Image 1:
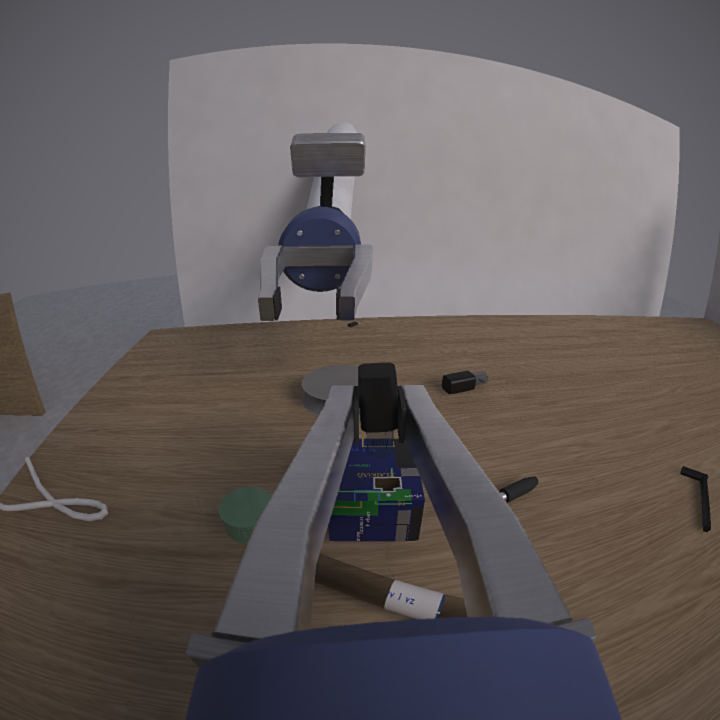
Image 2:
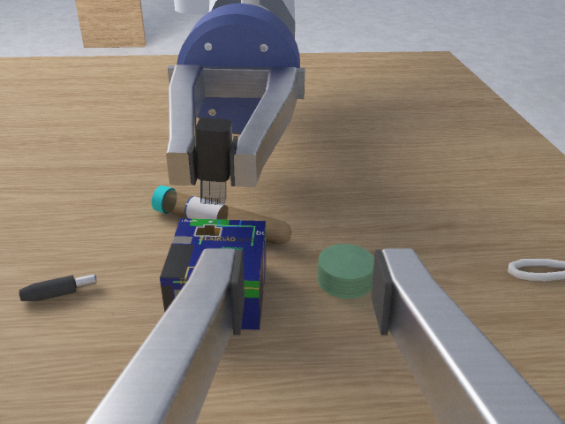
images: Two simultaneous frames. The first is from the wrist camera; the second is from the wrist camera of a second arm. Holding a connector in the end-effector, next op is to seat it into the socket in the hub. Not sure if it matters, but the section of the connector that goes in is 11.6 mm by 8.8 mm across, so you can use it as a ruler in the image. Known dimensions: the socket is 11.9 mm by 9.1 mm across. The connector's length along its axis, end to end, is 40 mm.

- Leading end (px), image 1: (380, 450)
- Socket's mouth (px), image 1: (387, 483)
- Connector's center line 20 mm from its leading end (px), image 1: (378, 413)
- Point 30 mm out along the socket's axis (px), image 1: (390, 432)
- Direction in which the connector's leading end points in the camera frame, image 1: [0.06, 0.91, 0.41]
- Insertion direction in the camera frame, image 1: [0.00, 0.91, 0.41]
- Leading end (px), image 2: (213, 201)
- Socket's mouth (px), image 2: (208, 231)
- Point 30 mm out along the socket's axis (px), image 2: (204, 180)
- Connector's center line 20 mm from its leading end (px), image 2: (213, 164)
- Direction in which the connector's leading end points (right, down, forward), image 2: [-0.07, 0.83, 0.55]
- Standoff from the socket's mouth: 19.1 mm
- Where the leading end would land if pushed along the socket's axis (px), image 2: (215, 233)
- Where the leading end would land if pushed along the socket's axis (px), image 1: (379, 481)

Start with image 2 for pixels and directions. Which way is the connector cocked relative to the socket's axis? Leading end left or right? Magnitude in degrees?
4 degrees left

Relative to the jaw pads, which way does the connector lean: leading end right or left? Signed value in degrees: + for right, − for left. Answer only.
-4

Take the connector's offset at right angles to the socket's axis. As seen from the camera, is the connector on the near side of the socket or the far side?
near

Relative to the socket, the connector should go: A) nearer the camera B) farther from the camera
B

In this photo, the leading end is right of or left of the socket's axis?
Right

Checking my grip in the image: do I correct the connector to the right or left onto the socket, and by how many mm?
Left, 3.7 mm

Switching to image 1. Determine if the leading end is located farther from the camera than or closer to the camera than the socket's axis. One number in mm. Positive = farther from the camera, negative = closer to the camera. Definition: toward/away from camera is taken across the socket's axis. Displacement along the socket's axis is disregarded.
0.9

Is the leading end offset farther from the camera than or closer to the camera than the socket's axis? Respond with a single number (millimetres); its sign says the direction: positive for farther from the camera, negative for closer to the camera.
0.9
